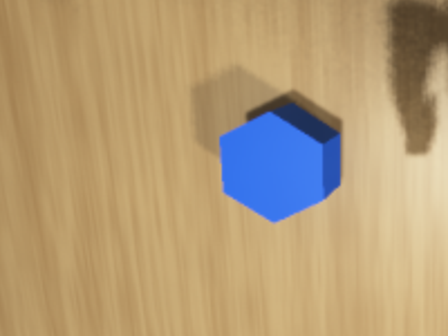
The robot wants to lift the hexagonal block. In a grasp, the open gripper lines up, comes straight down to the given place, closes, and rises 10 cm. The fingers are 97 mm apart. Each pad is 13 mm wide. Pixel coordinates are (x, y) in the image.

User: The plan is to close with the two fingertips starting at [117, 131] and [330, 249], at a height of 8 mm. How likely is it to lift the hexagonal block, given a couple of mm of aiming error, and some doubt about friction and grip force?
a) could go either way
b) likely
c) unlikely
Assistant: c
